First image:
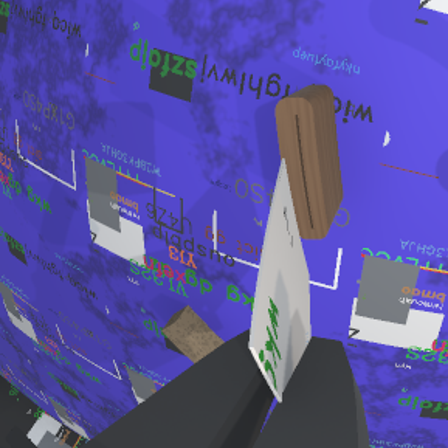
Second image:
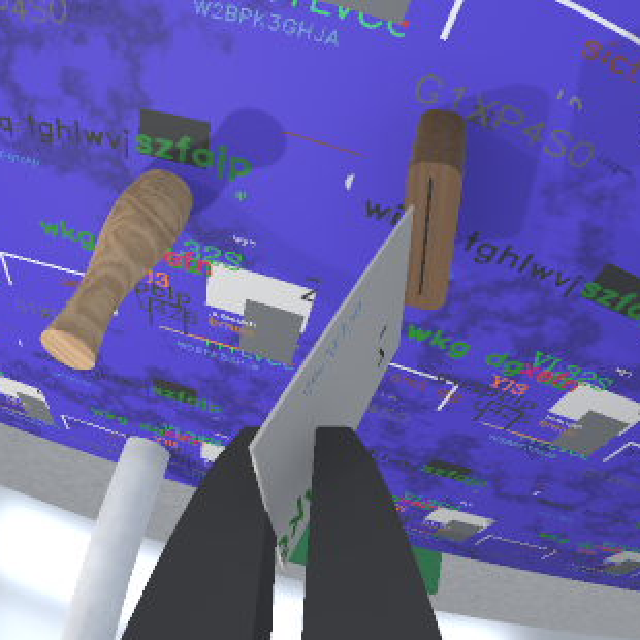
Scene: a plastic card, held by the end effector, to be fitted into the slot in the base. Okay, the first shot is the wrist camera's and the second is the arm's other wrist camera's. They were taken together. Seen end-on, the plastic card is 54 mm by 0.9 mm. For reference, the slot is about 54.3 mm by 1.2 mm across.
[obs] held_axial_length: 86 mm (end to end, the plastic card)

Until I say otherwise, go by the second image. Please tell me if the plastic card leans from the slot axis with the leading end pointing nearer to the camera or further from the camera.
further
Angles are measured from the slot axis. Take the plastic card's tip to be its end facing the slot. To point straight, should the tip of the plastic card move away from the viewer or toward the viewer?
toward
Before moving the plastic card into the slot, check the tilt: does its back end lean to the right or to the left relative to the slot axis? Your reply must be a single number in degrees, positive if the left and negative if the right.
13
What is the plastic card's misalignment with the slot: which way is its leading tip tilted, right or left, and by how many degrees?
Right, 13 degrees
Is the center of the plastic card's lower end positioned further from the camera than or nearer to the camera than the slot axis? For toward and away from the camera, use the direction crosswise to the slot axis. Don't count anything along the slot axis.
nearer
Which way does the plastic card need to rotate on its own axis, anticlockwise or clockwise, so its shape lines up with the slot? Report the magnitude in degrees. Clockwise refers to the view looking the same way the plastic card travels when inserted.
1 deg anticlockwise
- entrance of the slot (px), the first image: (303, 174)
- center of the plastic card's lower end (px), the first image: (295, 222)
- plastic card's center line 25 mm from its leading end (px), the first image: (292, 261)
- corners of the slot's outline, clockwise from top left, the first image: (295, 117), (297, 117), (313, 226), (310, 226)
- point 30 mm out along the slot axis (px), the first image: (282, 201)
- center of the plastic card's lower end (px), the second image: (404, 281)
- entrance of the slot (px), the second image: (425, 241)
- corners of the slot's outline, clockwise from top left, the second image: (429, 180), (432, 181), (421, 293), (418, 293)
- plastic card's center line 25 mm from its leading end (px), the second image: (375, 333)
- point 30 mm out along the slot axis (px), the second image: (416, 301)
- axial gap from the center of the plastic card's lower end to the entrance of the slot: 30.2 mm
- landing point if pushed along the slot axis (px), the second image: (415, 222)
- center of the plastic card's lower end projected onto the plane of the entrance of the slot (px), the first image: (314, 191)
